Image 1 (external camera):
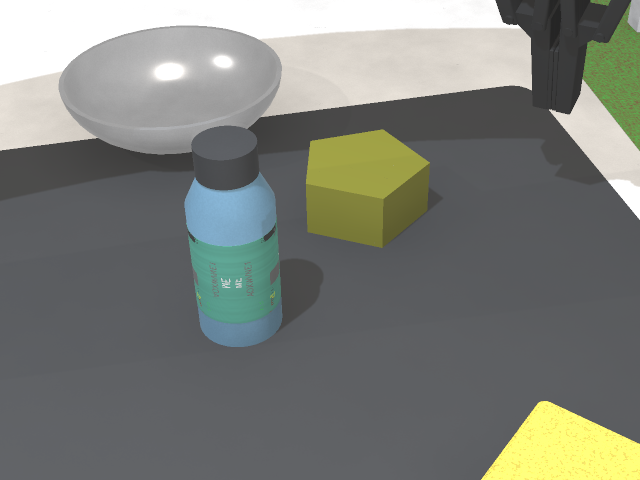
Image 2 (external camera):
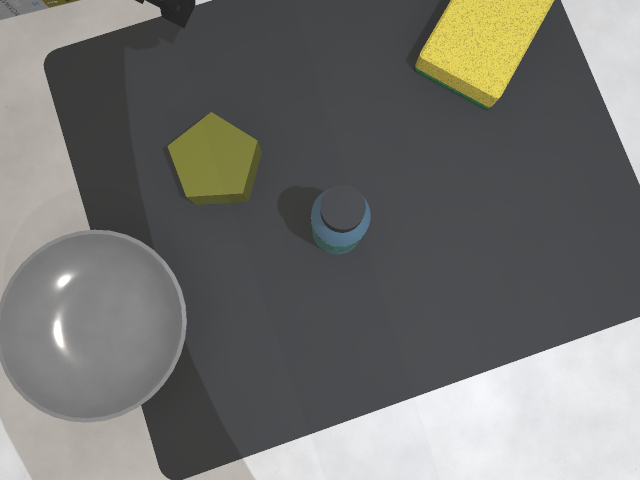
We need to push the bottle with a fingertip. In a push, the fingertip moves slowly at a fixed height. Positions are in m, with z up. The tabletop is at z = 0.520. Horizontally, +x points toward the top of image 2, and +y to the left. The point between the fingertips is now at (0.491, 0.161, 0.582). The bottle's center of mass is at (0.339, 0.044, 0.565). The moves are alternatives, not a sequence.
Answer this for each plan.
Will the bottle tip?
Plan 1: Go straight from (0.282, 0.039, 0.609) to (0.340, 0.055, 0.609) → Yes
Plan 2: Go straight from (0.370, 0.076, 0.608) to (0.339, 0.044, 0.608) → Yes
